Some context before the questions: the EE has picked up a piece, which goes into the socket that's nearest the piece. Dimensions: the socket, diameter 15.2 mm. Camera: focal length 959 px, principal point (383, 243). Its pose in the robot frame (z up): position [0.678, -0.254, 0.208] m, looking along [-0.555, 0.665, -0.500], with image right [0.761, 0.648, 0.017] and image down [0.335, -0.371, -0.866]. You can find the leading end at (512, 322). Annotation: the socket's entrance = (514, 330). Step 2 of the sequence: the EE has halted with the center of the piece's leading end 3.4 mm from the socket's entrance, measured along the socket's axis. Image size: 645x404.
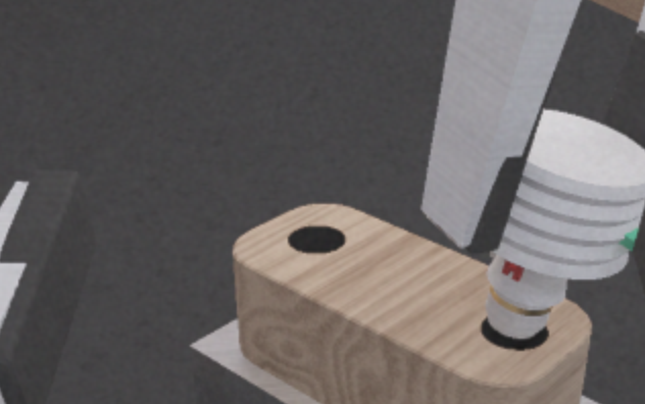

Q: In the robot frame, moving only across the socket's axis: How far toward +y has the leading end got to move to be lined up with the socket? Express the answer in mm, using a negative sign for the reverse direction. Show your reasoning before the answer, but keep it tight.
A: Move to the right ≈ 0.6 mm, along [0.86, 0.51, 0.00]
Move further from the camera ≈ 2.3 mm, along [-0.51, 0.86, 0.00]
y: 0.6 × 0.51 + 2.3 × 0.86 = 2.3 mm
So: +2.3
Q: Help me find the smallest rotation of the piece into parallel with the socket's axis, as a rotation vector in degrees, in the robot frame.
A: [7, -9, 0]
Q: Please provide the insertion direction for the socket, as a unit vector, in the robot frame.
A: [0.00, 0.00, -1.00]
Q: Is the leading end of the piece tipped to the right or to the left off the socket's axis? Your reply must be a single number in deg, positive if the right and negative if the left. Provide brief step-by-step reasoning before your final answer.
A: Leading end at (512, 322)
30 mm back along its center line: (553, 204)
If it were straight, that would be at (524, 200)
The difference has a component of 29.0 px to the right
At about 5.0 px/mm, that's 29.0 / 5.0 = 5.8 mm
Its tail end leans asin(5.8 / 30) = 11° that way, so its leading end points to the left
So: -11
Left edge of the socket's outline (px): (480, 326)
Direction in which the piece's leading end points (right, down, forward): [-0.21, 0.84, 0.50]
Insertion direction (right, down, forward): [-0.02, 0.87, 0.50]
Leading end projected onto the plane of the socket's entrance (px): (510, 335)
